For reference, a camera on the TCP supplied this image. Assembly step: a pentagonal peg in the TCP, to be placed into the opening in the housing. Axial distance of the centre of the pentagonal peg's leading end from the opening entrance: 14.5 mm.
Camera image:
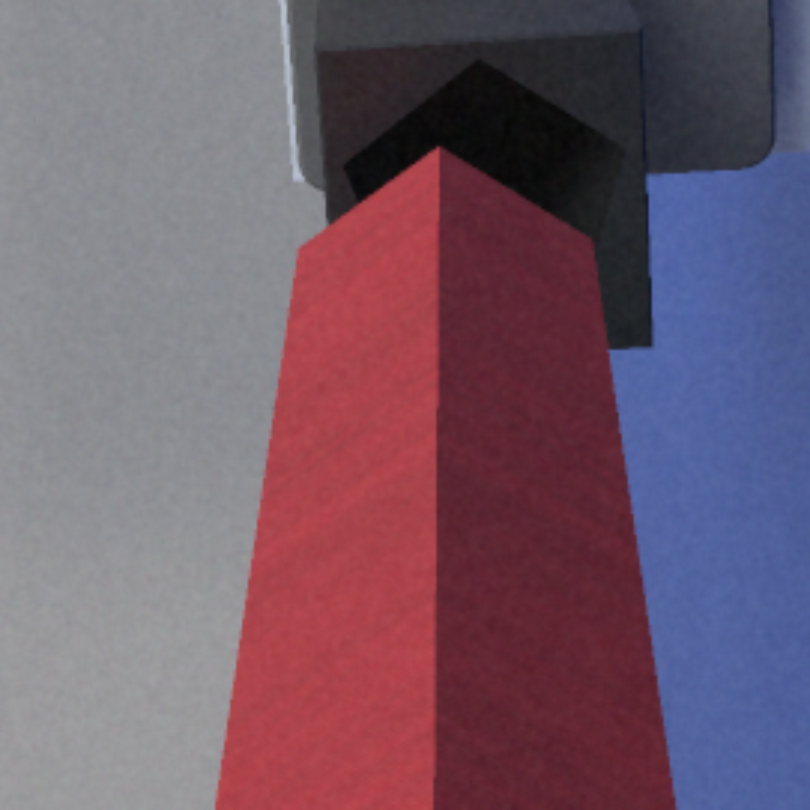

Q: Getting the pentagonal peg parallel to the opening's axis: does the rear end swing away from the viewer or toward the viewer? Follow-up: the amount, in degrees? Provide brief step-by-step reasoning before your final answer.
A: If it were straight, the pentagonal peg would be seen about 22° from end-on
It's seen about 28° from end-on
Its rear end leans 28 - 22 = 6° away from the viewer, so its tip points toward the viewer
Final answer: 6 deg toward

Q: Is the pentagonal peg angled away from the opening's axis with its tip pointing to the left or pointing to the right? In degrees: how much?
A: 3 deg right

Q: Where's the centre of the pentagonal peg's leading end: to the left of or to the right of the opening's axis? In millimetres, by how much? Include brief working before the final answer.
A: Tip at (446, 281), opening at (486, 200)
Gap along the axis ≈ 14.5 mm
Pushed straight in, it lands at (440, 230)
Its miss has a component of 49.7 px to the left
Scale that way ≈ 9.41 px/mm
Offset = 49.7 / 9.41 = 5.3 mm
Final answer: 5.3 mm left

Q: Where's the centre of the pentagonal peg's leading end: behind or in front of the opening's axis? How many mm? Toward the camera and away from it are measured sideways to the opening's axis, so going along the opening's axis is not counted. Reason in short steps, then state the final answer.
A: Tip at (446, 281), opening at (486, 200)
Gap along the axis ≈ 14.5 mm
Pushed straight in, it lands at (440, 230)
Its miss has a component of 23.5 px away from the viewer
Scale that way ≈ 8.91 px/mm
Offset = 23.5 / 8.91 = 2.6 mm
Final answer: 2.6 mm behind

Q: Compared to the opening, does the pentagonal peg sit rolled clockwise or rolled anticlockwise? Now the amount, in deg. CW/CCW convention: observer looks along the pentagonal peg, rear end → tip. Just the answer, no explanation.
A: 0 deg

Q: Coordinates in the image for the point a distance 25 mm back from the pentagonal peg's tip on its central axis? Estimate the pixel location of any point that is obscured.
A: (446, 413)

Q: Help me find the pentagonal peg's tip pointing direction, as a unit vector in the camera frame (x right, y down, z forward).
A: [0.08, -0.32, 0.94]

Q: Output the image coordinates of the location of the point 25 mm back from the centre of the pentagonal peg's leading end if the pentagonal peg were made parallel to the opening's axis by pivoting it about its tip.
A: (458, 386)
